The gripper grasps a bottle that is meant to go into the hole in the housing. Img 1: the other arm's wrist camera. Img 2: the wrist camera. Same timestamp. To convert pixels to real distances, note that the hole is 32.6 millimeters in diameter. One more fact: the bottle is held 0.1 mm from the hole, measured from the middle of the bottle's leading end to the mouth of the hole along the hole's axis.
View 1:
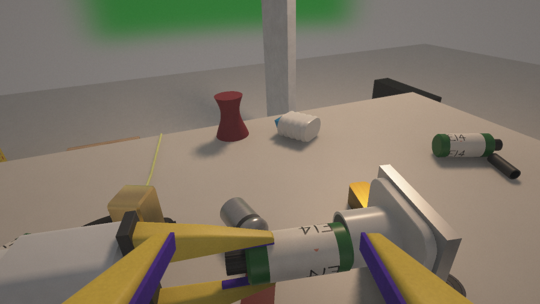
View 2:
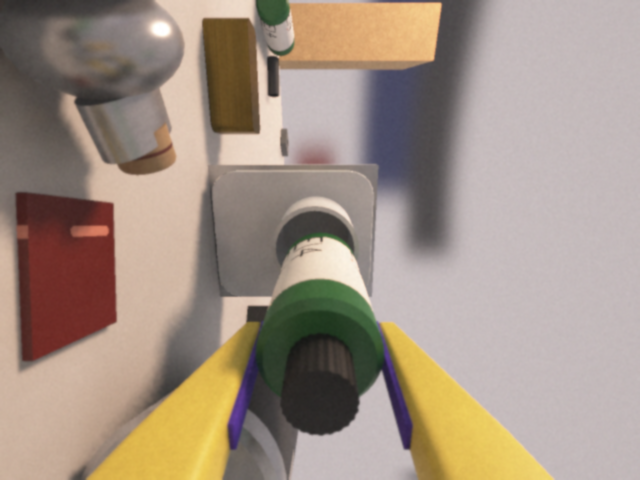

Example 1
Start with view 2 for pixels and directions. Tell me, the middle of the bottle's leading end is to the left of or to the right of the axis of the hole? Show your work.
Leading end at (320, 265), hole at (315, 249)
Gap along the axis ≈ 0.1 mm
Pushed straight in, it lands at (320, 265)
Its miss has a component of 5.3 px to the right
Scale that way ≈ 2.4 px/mm
Offset = 5.3 / 2.4 = 2.2 mm
Answer: Right

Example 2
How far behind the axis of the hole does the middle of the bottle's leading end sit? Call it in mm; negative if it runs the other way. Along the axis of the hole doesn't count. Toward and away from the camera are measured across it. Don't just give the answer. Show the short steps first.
View 2: leading end at (320, 265), hole at (315, 249)
View 1: leading end at (345, 245), hole at (341, 239)
Let g be the gap along the axis, d the offset away from view 2's camera, and s the offset to the right in view 2
s ≈ 2.2 mm
In view 2 it looks 6.6 mm out along the axis: 0.29 g + 0.96 d - 0.03 s = 6.6
In view 1 it looks -1.7 mm out along the axis: 0.96 g - 0.19 d - 0.22 s = -1.7
Solving: g = 0.1 mm, d = 6.9 mm
Answer: 6.9
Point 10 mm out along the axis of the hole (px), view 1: (326, 241)
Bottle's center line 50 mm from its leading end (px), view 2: (320, 331)
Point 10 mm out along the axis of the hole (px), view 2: (314, 257)
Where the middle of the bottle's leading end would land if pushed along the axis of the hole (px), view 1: (346, 245)
